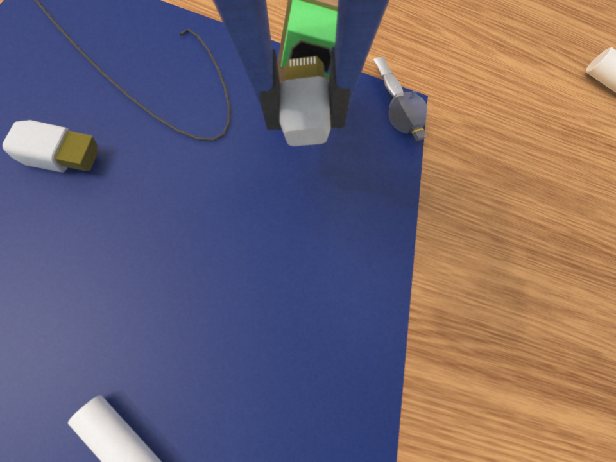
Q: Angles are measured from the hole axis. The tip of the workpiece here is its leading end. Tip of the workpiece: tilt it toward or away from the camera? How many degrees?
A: Away, 8°
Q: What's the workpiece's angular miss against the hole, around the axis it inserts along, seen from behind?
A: 19 degrees counterclockwise
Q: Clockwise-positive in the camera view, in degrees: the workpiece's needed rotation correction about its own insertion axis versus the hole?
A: 19°
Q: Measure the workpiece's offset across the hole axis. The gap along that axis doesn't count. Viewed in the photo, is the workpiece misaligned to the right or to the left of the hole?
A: Left
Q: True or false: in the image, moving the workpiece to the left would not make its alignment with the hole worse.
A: False
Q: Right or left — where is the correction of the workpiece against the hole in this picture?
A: Right
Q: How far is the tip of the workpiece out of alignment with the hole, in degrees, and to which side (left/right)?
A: 8 degrees, left
